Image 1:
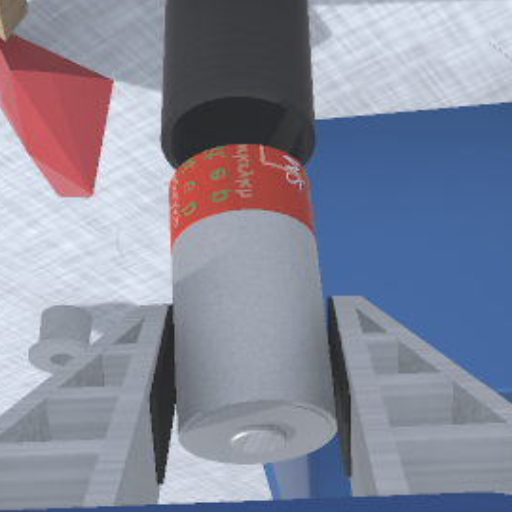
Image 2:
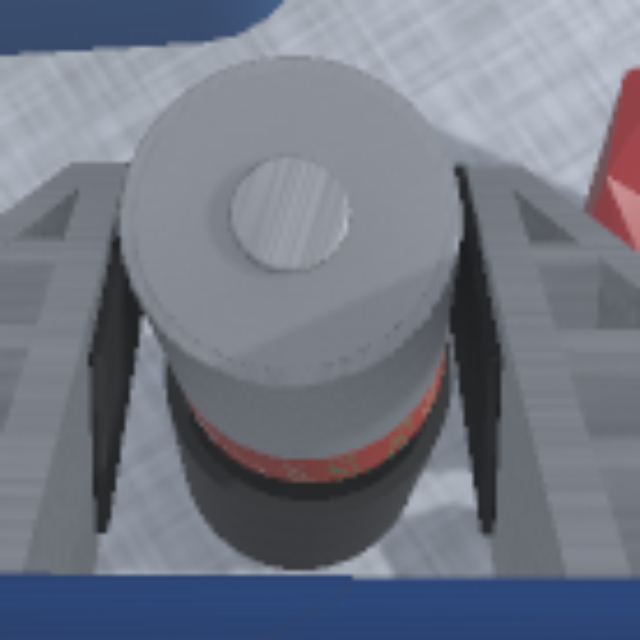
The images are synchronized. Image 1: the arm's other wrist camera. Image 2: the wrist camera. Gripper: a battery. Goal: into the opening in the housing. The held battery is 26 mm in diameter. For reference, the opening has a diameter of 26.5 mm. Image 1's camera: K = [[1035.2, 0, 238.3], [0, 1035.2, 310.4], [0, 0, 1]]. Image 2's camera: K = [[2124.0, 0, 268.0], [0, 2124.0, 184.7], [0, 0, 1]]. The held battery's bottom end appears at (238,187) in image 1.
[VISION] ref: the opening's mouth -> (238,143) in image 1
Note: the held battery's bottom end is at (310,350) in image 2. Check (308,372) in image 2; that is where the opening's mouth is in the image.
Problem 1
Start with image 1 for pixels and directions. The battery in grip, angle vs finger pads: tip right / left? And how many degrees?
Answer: 2 degrees left
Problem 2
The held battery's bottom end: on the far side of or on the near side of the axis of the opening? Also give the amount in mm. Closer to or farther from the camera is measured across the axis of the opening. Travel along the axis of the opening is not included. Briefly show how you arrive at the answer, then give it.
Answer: Tip at (238,187), opening at (238,143)
Gap along the axis ≈ 10.3 mm
Pushed straight in, it lands at (238,143)
Its miss has a component of 0.4 px to the far side
Scale that way ≈ 3.35 px/mm
Offset = 0.4 / 3.35 = 0.1 mm
Answer: 0.1 mm to the far side
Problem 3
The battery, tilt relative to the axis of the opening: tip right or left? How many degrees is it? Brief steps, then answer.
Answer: Tip at (238,187)
50 mm back along its center line: (258,435)
If it were straight, that would be at (241,436)
The difference has a component of 16.6 px right
At about 6.18 px/mm, that's 16.6 / 6.18 = 2.7 mm
Its back end leans asin(2.7 / 50) = 3° that way, so its tip points left
Answer: 3 degrees left
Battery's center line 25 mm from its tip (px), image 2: (301,292)
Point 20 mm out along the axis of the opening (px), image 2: (313,330)
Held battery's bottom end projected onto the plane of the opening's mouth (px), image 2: (308,371)
